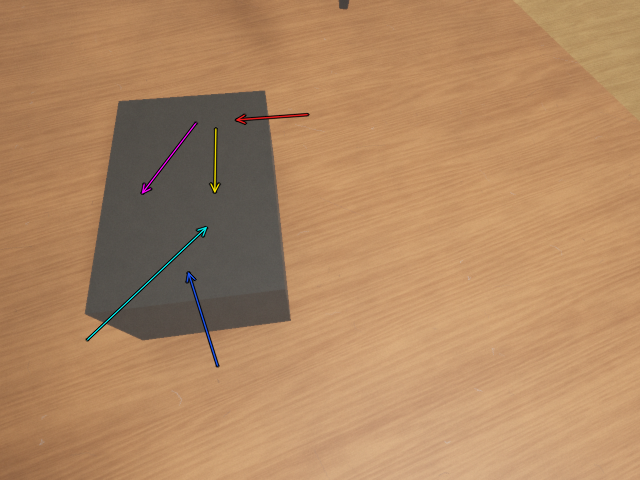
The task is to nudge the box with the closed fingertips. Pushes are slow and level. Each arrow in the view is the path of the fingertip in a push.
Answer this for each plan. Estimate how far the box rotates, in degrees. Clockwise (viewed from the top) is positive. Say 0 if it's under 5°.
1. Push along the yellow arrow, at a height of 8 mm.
0
